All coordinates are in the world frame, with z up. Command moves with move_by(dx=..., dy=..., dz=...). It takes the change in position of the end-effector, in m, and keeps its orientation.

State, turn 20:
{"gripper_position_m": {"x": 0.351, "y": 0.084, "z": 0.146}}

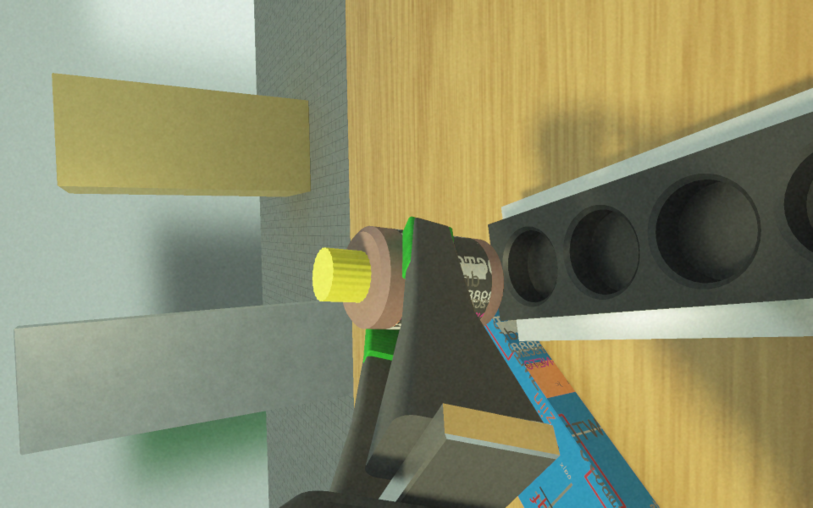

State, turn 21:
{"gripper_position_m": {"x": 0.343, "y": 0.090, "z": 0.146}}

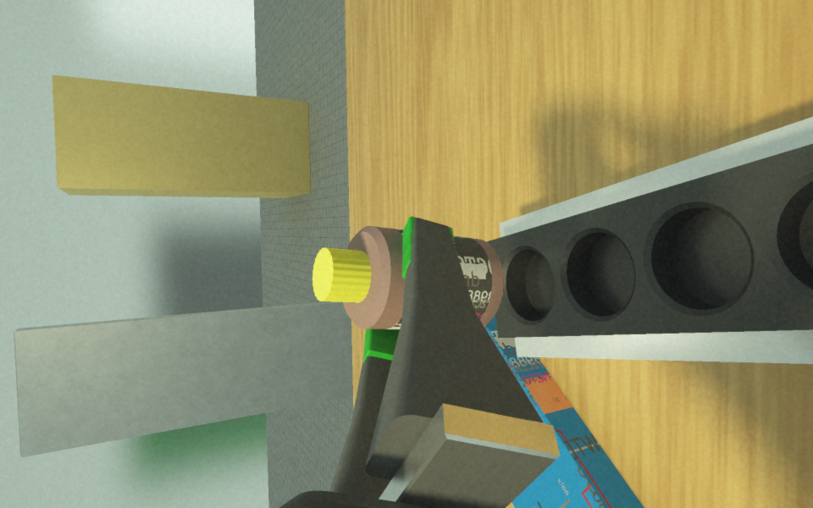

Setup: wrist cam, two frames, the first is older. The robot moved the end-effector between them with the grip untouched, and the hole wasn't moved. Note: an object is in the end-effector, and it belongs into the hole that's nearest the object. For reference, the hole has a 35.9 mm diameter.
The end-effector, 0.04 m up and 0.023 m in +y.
move_by(dx=0.000, dy=0.023, dz=0.040)
